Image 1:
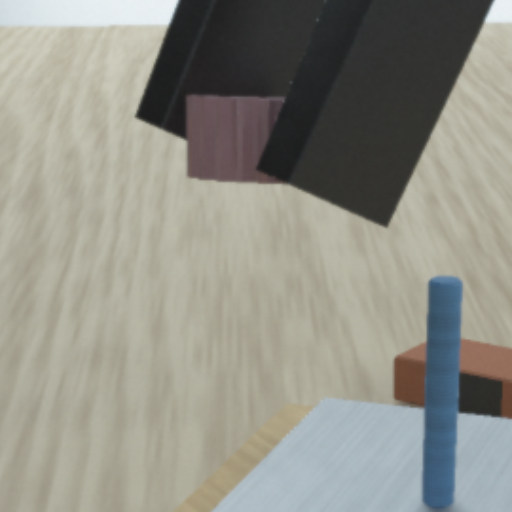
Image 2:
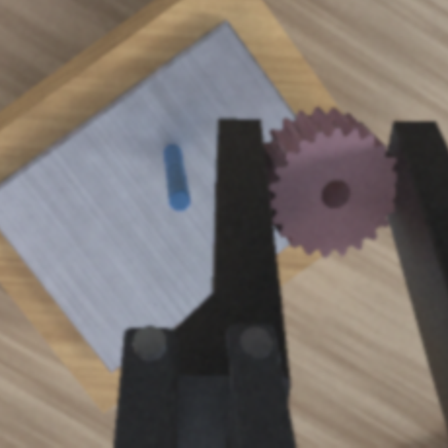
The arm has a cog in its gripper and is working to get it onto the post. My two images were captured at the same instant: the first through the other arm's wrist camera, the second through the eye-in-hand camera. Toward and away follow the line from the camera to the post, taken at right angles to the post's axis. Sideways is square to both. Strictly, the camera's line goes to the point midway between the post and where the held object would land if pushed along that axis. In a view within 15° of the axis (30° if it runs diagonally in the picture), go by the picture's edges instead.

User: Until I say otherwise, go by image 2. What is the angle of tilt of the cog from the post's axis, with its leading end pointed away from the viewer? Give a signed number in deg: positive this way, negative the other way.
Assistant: -8.4
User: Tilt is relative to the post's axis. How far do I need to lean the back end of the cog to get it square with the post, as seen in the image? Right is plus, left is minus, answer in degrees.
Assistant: -3.3°
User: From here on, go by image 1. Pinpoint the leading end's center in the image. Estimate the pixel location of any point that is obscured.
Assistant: [276, 178]
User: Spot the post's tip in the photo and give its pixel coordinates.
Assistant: [445, 279]
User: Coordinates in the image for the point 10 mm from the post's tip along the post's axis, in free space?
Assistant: [448, 210]
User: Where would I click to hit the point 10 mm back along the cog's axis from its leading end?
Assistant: [277, 109]
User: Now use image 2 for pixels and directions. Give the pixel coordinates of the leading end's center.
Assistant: [315, 168]
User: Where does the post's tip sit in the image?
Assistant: [179, 201]
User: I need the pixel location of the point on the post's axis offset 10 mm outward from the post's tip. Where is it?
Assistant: [182, 219]
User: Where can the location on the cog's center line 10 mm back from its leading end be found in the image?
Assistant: [333, 190]
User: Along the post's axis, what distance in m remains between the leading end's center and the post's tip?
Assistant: 0.011 m
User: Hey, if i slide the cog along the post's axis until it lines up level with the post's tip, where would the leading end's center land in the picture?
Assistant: [304, 151]
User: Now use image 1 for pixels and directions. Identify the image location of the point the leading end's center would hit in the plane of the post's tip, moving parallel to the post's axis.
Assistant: [276, 250]
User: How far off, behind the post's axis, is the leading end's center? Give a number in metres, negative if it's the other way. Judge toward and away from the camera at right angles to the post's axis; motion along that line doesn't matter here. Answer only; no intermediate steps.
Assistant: +0.016
